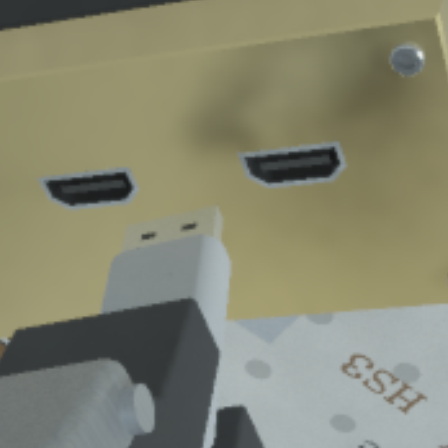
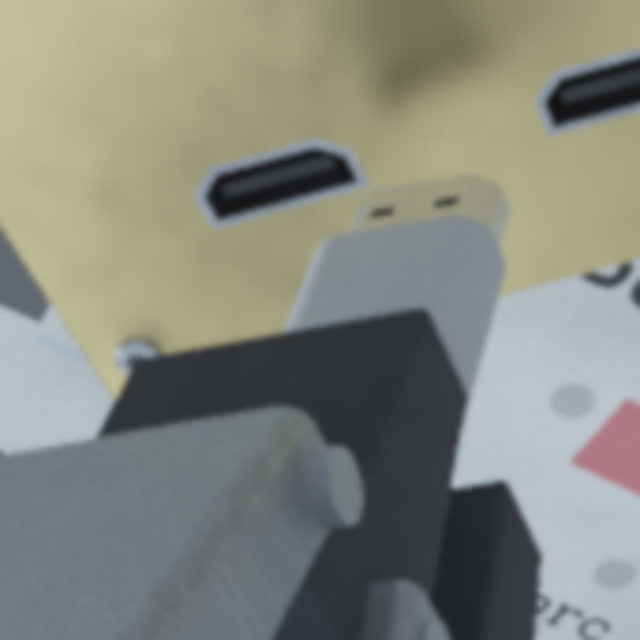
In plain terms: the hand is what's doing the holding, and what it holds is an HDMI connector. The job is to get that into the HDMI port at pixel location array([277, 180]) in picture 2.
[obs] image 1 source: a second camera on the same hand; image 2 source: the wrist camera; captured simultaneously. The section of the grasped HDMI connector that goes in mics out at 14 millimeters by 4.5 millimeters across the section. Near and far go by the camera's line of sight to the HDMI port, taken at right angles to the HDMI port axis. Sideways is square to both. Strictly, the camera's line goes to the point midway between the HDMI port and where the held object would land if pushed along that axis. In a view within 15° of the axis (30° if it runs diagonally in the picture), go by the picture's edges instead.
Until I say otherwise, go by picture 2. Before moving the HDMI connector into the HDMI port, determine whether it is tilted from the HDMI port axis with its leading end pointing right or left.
Right
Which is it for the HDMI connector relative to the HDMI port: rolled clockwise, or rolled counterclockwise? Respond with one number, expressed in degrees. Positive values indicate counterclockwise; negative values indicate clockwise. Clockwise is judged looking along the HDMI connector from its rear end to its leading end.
0.0
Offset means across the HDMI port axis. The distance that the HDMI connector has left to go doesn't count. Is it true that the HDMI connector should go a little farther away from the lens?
Yes
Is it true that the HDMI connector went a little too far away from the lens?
No
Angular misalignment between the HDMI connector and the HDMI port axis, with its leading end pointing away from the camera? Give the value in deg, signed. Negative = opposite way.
-3.9
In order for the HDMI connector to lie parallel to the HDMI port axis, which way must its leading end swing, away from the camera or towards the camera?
Away
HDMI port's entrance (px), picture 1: [294, 166]
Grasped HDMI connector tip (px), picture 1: [177, 226]
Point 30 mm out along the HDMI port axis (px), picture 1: [245, 294]
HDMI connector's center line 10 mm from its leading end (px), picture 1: [170, 267]
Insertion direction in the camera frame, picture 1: [0.14, -0.71, 0.69]
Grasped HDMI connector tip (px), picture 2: [432, 199]
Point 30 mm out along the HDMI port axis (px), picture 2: [255, 373]
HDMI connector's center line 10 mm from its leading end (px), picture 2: [409, 266]
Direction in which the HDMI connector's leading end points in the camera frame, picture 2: [0.06, -0.69, 0.73]
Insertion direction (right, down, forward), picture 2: [-0.14, -0.66, 0.74]
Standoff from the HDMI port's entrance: 11.8 mm
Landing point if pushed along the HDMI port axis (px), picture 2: [431, 132]
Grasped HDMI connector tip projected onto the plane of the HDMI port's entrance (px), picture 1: [199, 180]
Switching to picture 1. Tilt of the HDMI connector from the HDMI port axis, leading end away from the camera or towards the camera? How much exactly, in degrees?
Away, 6.3°
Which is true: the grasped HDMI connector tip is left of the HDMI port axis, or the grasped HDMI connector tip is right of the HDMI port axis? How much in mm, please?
Left, 12.3 mm
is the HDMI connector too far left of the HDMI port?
yes
